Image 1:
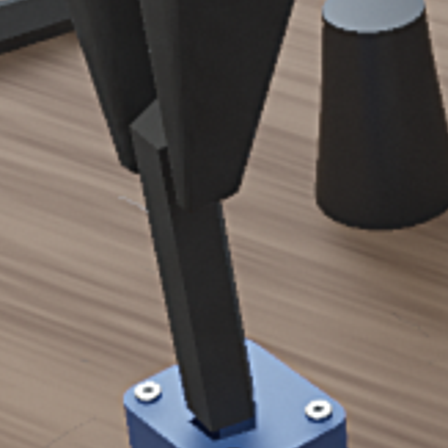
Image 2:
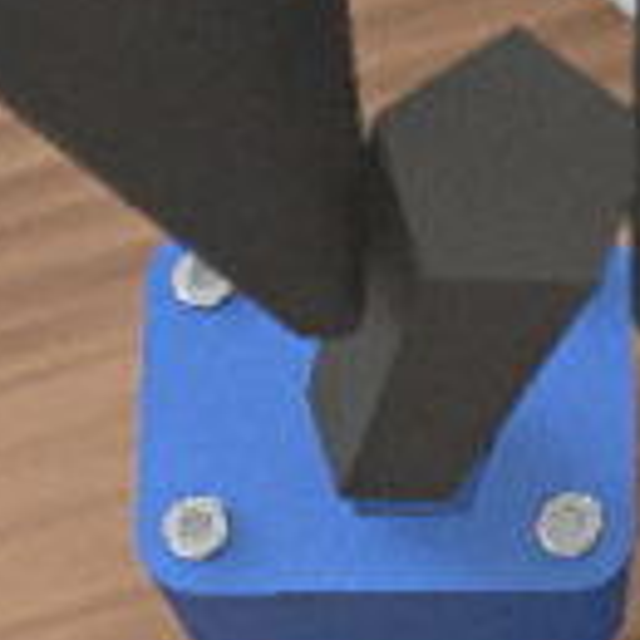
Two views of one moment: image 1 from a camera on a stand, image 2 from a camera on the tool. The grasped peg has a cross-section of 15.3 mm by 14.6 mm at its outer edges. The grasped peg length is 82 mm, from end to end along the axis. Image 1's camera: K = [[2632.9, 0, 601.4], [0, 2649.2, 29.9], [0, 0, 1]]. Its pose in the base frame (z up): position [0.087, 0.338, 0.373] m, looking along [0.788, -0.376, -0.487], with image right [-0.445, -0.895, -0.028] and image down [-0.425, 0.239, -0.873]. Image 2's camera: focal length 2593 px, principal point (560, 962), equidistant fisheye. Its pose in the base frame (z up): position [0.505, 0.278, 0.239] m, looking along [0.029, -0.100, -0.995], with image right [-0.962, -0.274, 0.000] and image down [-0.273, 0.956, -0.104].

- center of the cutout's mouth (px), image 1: (226, 418)
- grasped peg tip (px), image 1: (223, 404)
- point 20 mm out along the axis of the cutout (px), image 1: (217, 342)
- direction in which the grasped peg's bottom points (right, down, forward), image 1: [0.03, 0.76, 0.65]
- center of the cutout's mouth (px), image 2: (414, 441)
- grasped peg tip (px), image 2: (395, 425)
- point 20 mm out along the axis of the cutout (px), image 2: (400, 364)
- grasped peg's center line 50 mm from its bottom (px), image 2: (455, 294)
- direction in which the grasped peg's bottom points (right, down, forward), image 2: [-0.14, -0.03, 0.99]
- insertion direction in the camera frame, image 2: [0.00, 0.10, 0.99]
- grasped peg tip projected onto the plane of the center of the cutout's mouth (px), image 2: (397, 434)
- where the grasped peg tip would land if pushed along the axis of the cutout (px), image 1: (224, 414)

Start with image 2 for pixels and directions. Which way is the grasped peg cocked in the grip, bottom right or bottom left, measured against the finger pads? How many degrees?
left, 8°

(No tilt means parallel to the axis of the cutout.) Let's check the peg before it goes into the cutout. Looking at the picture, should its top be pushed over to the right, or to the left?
Left

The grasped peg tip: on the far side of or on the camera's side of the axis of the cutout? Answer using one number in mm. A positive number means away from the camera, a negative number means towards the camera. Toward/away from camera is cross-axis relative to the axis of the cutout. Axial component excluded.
1

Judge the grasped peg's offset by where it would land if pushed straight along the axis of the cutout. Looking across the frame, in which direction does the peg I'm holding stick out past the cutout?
To the left.

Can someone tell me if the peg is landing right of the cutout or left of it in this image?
It's landing left of it.

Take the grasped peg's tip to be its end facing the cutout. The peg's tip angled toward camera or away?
away

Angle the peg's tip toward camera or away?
toward
